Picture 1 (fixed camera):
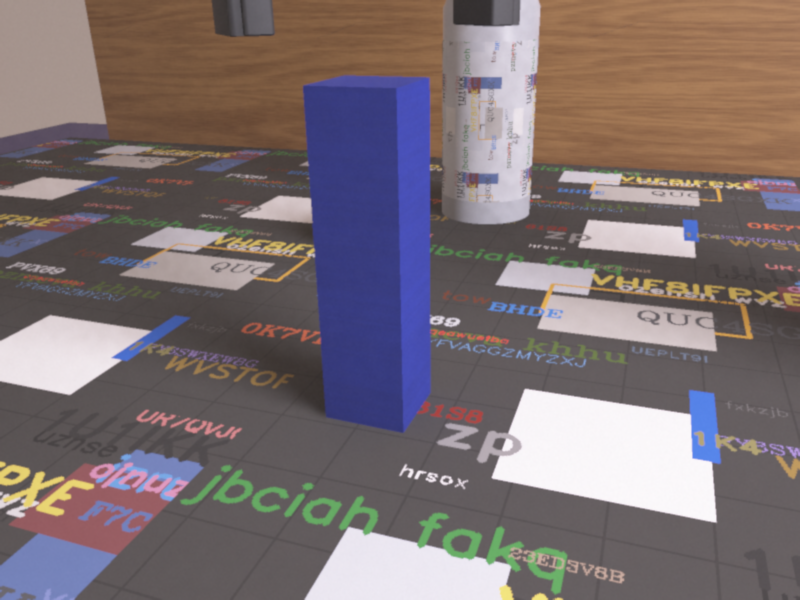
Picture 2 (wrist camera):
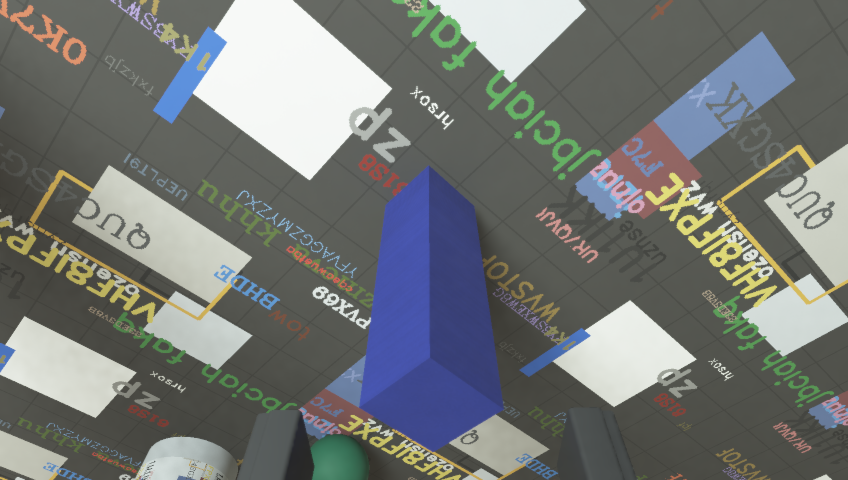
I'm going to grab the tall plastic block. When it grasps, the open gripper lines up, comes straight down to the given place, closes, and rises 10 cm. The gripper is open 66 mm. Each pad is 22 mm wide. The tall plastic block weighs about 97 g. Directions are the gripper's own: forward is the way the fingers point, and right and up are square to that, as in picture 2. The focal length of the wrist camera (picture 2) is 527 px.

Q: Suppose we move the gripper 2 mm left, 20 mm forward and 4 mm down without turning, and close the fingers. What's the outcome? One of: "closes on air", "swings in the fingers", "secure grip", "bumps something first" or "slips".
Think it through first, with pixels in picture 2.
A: Open fingertips: (317, 388) and (538, 386)
Their height above the table: 114 mm
Way in: clear.
The fingers overlap it by 5 mm from their tips.
Width at the pads: 42 mm
Once gripped, the pads press on it head-on.
Weight: about 97 g
Center of mass: (430, 282), 3 mm horizontally from the middle of where it's gripped
The pads can hold that.
Answer: secure grip
